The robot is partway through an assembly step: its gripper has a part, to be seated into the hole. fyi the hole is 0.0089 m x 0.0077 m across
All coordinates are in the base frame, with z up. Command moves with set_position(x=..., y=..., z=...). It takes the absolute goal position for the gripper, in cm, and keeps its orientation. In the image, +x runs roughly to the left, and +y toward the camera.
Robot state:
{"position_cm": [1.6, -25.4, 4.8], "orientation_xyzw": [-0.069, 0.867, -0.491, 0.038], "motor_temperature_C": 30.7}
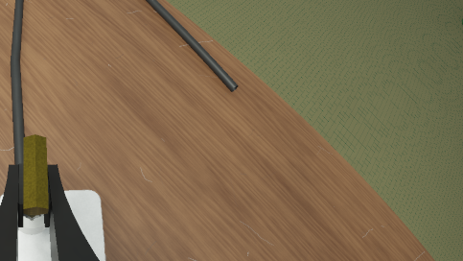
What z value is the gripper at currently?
4.8 cm
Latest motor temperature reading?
30.7 C
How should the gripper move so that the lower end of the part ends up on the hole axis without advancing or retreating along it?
set_position(x=1.6, y=-25.4, z=4.8)
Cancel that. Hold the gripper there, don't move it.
set_position(x=1.6, y=-25.4, z=4.8)
